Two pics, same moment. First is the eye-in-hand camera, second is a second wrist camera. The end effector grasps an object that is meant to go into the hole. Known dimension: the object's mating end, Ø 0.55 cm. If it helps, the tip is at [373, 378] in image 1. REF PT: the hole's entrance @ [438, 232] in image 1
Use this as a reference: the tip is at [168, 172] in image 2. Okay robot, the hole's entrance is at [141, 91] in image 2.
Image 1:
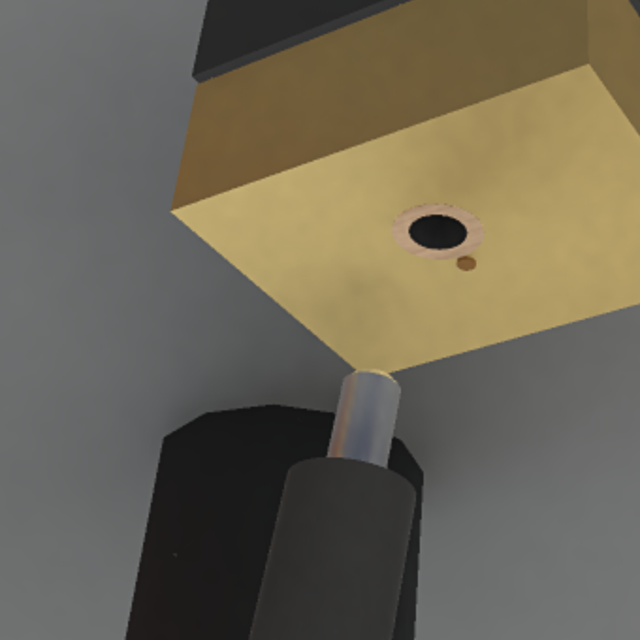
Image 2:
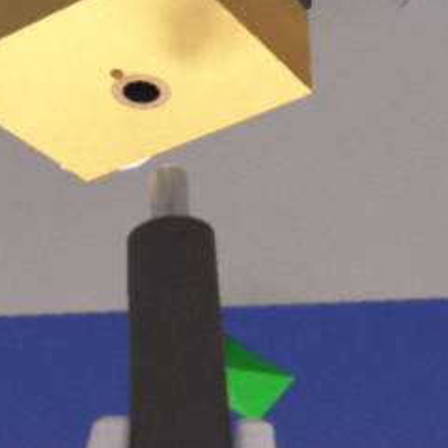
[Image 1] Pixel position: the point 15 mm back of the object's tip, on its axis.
[343, 528]
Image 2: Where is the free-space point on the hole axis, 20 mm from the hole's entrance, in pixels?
[130, 204]
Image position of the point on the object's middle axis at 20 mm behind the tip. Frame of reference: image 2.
[174, 300]
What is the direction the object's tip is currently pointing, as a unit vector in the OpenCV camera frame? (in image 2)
[-0.16, -0.72, 0.67]
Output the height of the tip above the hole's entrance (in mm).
16.1
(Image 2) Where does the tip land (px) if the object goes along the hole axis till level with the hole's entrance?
[174, 83]
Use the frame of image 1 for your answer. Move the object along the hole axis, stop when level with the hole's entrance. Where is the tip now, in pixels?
[385, 241]
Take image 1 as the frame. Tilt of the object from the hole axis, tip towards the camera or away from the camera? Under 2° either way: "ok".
towards
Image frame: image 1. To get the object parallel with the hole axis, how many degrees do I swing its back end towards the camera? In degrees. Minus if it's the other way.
3.2
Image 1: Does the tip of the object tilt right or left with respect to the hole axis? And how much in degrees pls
5.8° right
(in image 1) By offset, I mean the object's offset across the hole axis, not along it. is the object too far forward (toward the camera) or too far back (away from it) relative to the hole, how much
too far back, 2.2 mm
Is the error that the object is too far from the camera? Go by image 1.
Yes
